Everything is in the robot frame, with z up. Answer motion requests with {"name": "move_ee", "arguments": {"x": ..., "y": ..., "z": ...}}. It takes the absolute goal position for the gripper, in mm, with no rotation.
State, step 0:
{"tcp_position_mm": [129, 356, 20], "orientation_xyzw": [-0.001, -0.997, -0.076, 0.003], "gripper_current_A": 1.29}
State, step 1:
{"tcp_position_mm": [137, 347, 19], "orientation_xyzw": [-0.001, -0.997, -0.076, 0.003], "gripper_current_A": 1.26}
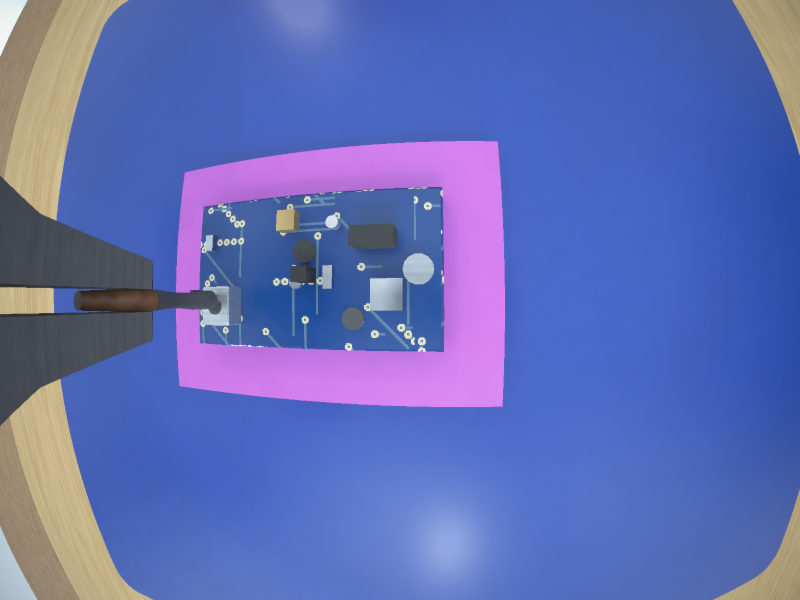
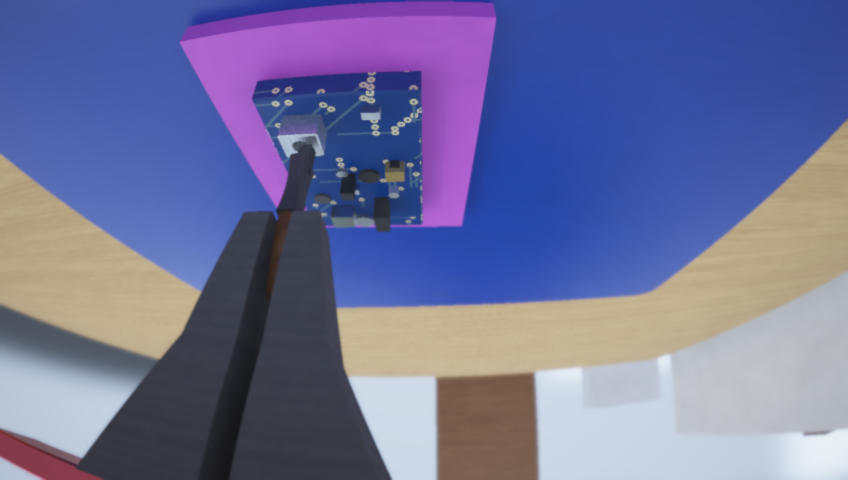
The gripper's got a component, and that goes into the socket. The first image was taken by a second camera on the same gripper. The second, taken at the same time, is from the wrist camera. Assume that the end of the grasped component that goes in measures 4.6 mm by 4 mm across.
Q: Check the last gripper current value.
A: 1.26 A
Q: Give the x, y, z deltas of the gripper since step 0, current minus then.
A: [8, -9, -1]
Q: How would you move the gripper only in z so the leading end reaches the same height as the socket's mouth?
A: {"name": "move_ee", "arguments": {"x": 137, "y": 347, "z": 19}}
